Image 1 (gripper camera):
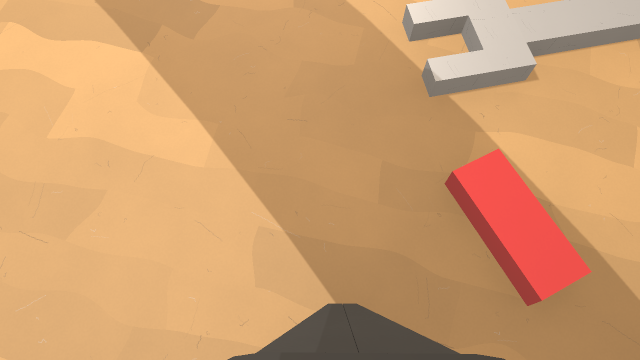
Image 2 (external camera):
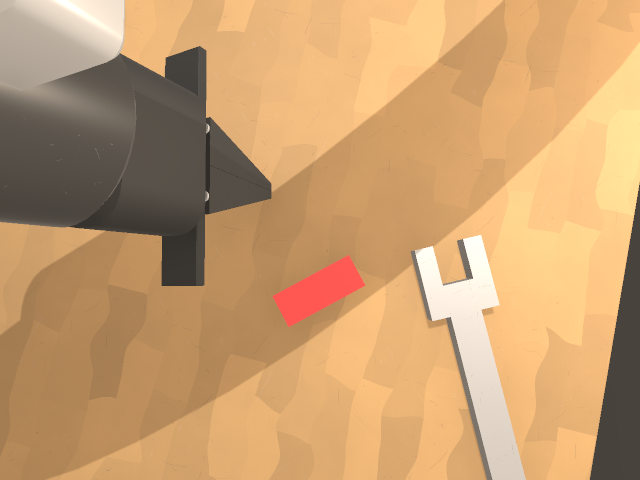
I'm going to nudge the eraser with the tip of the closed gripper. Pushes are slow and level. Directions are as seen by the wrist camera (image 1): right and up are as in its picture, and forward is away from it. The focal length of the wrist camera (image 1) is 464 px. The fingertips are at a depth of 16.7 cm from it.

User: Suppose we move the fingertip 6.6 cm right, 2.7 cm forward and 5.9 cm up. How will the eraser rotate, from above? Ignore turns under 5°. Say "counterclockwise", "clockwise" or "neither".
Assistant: clockwise
